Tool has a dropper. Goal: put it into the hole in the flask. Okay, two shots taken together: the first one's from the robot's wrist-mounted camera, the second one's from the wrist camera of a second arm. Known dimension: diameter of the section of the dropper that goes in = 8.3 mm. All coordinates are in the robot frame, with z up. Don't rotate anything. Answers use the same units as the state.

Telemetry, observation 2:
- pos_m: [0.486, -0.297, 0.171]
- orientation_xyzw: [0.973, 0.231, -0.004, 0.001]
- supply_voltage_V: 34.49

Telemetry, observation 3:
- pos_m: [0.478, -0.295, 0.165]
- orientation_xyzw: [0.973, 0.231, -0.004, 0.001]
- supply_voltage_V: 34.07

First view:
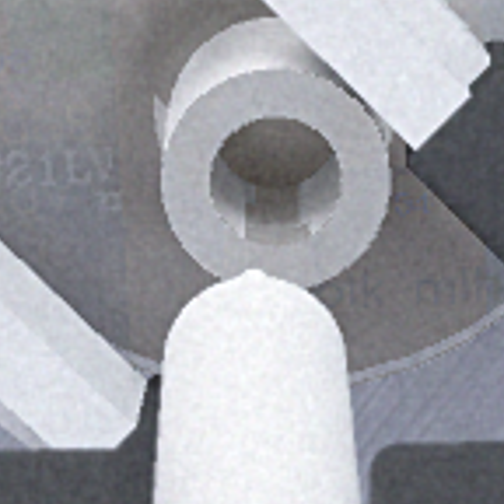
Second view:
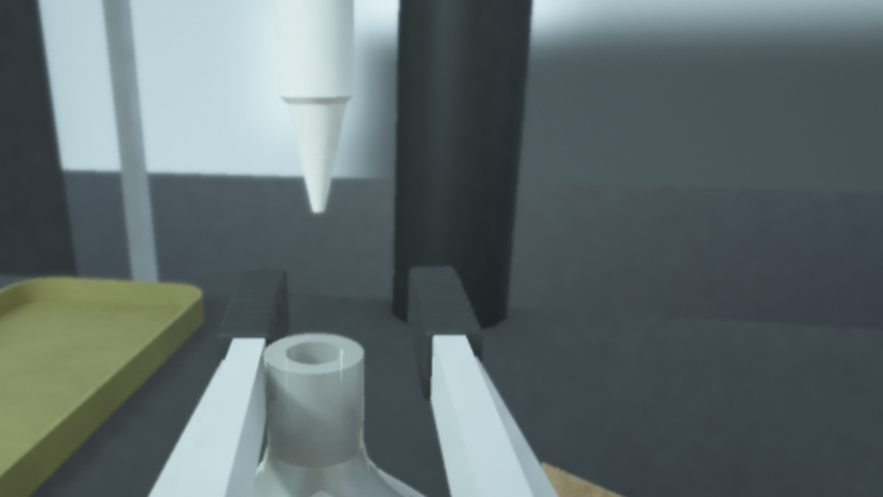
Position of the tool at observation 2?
[0.486, -0.297, 0.171]
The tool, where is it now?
[0.478, -0.295, 0.165]
